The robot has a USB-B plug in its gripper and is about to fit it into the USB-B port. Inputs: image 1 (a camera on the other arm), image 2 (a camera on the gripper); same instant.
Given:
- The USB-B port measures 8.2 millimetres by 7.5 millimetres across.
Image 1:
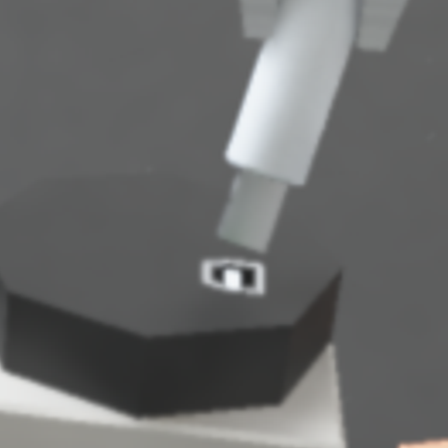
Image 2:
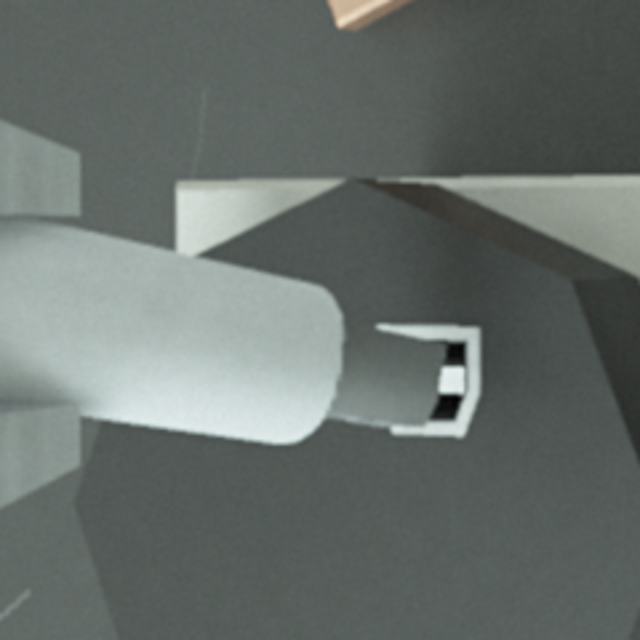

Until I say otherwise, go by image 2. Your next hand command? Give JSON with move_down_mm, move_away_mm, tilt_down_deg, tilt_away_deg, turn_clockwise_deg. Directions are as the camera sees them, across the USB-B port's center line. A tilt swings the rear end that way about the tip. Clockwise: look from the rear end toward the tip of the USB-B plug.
{"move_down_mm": -0.2, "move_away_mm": 2.5, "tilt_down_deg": 15, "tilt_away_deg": -16, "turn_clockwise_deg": 0}
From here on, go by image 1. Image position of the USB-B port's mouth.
(233, 275)
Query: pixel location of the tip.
(239, 243)
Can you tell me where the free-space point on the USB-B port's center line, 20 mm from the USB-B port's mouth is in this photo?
(247, 163)
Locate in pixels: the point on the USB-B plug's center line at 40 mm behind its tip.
(321, 4)
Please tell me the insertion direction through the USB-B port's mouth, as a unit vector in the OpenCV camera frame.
[-0.06, 0.92, 0.39]
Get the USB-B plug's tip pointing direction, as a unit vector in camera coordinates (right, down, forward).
[-0.31, 0.95, 0.11]
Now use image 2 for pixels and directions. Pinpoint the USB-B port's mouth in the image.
(428, 380)
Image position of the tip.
(410, 385)
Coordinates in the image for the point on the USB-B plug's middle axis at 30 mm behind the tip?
(94, 325)
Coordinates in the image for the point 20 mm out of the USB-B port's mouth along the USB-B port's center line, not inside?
(295, 400)
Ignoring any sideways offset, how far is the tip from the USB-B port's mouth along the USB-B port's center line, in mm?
7.1 mm
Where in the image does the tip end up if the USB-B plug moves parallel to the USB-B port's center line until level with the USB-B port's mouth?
(453, 378)
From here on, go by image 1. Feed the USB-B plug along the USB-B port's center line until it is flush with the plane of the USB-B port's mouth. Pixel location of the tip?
(234, 282)
